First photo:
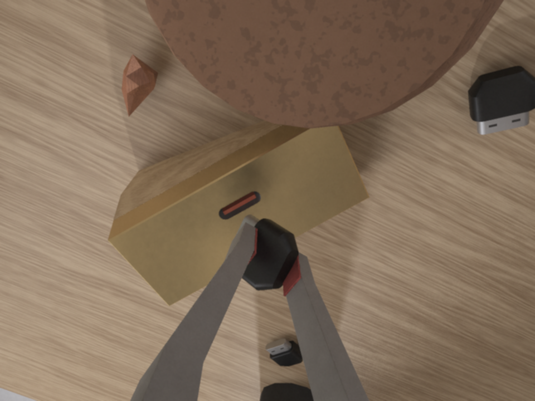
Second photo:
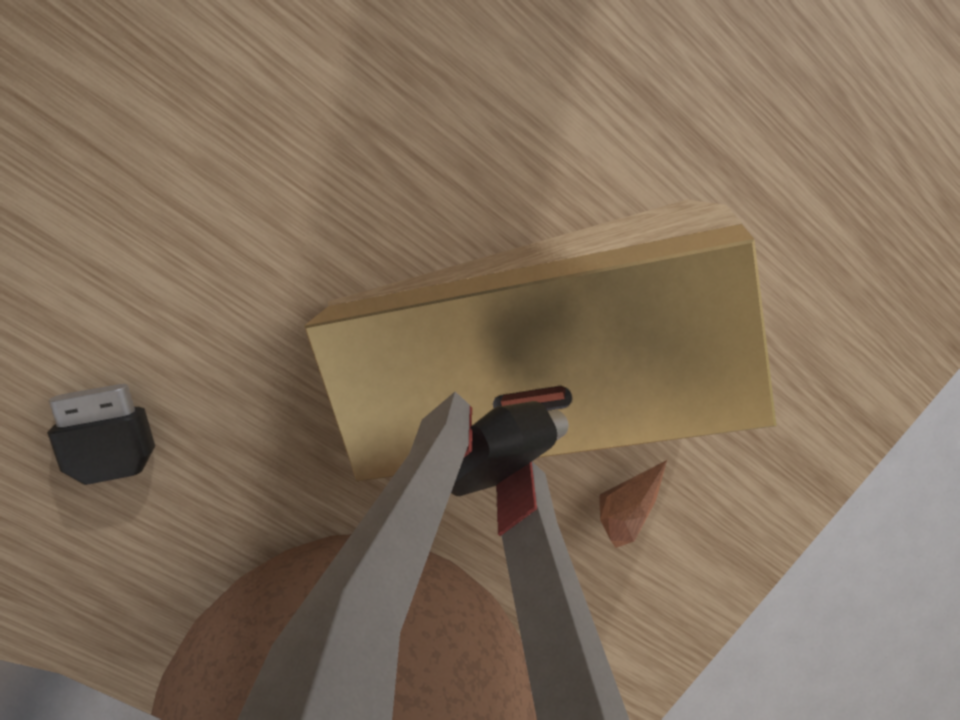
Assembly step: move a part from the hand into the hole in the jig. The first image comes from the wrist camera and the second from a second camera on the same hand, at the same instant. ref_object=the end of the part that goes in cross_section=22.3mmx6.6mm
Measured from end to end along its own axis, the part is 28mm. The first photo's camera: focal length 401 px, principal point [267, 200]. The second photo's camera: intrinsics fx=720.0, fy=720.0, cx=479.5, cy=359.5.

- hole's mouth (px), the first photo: [239, 205]
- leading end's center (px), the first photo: [239, 236]
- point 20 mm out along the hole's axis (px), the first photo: [245, 226]
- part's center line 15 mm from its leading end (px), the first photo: [263, 253]
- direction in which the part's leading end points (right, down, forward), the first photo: [-0.70, -0.42, 0.58]
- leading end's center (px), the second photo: [535, 439]
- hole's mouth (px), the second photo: [532, 401]
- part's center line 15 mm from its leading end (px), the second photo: [497, 448]
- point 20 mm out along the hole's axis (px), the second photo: [523, 433]
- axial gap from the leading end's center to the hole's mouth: 2.5 cm
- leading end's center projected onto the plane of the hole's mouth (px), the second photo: [544, 398]
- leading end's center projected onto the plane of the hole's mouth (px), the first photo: [233, 209]

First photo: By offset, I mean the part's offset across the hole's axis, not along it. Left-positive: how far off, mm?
3 mm

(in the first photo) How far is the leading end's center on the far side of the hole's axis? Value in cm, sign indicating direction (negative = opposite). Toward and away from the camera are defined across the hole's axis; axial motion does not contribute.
+0.1

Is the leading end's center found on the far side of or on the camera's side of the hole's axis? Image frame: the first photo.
far side

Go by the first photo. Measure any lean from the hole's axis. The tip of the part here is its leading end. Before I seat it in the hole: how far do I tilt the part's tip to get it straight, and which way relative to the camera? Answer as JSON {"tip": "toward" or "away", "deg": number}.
{"tip": "away", "deg": 14}

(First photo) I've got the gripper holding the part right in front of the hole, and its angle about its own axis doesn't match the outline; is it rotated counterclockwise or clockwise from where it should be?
It's rotated 29° counterclockwise from where it should be.

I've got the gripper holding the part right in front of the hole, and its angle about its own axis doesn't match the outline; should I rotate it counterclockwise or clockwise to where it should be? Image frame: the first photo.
Rotate it 29° clockwise.

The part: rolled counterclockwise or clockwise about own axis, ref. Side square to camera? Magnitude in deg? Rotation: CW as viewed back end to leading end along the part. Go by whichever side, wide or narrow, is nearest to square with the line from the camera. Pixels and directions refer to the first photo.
17° counterclockwise

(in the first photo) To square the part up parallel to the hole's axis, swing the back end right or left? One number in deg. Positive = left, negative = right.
+32

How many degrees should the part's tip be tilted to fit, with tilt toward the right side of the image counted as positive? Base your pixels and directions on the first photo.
32°

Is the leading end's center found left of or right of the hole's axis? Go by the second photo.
right

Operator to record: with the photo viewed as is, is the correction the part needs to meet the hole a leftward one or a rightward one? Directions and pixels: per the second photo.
Leftward
